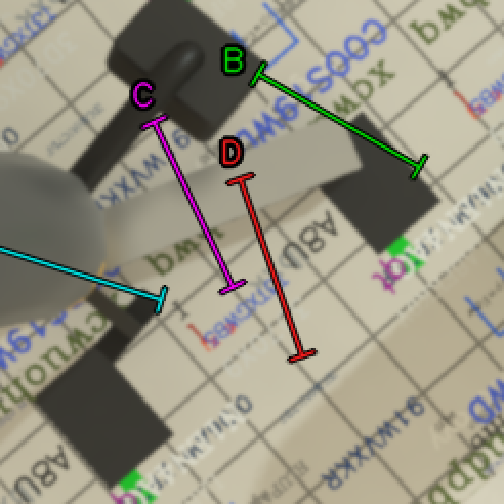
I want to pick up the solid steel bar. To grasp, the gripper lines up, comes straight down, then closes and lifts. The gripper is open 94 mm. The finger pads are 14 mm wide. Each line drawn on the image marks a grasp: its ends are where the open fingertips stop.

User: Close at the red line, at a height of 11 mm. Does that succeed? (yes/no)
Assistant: no
